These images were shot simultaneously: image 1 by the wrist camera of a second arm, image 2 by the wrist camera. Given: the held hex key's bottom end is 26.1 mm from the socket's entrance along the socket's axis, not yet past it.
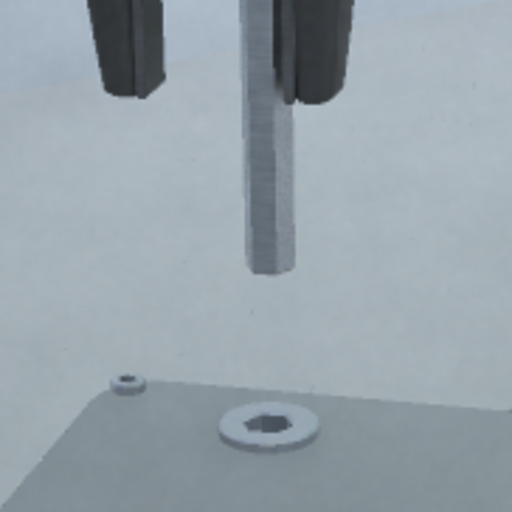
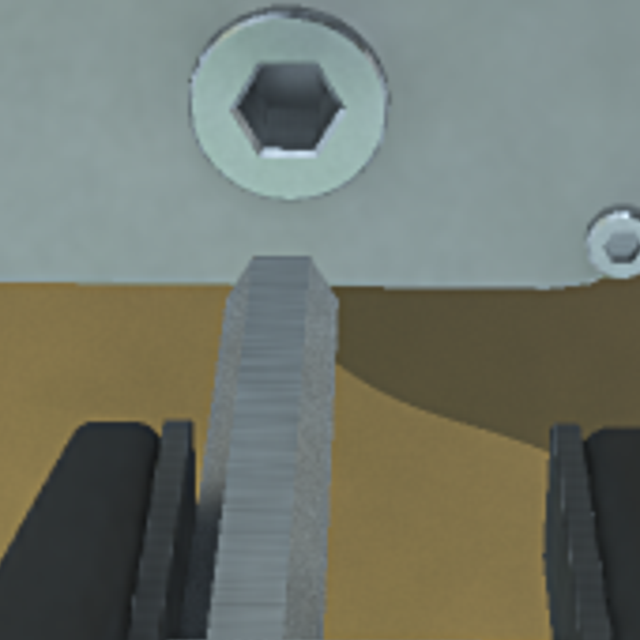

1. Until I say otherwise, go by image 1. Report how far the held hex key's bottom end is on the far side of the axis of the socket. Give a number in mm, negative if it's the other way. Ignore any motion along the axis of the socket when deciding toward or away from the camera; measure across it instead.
4.9
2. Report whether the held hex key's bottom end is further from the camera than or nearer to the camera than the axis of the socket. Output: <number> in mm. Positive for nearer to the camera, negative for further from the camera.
-4.9
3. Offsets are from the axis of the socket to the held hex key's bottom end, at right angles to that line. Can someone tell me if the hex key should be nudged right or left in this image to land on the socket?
It should be nudged left.
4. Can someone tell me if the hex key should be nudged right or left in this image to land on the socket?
It should be nudged left.
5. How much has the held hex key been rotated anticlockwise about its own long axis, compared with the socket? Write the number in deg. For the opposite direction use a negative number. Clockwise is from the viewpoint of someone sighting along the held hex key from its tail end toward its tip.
0
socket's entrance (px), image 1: (268, 421)
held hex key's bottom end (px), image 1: (270, 268)
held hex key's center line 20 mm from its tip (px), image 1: (268, 153)
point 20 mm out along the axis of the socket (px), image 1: (266, 312)
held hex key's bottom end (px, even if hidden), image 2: (282, 297)
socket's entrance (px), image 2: (288, 110)
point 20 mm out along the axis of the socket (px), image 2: (278, 206)
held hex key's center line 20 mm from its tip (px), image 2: (270, 426)
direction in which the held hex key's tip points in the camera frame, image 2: [0.00, -0.51, 0.86]
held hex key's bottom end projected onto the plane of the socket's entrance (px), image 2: (294, 163)
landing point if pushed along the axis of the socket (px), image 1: (273, 409)
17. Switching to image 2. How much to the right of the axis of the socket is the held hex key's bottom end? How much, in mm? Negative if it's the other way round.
1.0
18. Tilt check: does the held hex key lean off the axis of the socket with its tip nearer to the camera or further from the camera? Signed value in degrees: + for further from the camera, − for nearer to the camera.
0
